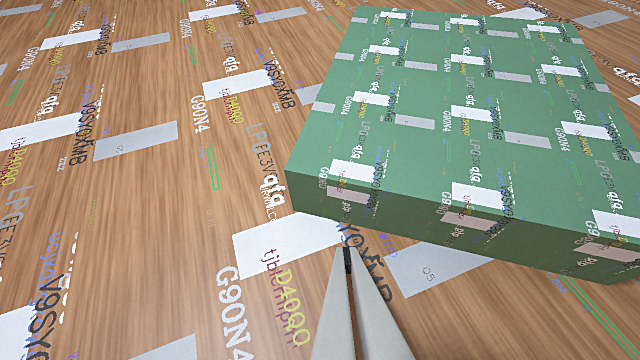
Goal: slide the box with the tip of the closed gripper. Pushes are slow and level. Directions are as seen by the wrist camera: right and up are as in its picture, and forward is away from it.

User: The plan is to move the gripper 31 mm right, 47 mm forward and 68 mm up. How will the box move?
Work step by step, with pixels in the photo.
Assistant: The push goes from (345, 251) to (379, 146).
In the photo, it goes mostly up.
The center of mass is at (448, 106). Projected to the push's height, it's at (442, 118).
The push's line passes left of the center of mass.
Pushing up, left of the center of mass, turns it clockwise.
Answer: It slides, and turns clockwise by about 10° (seen from above).
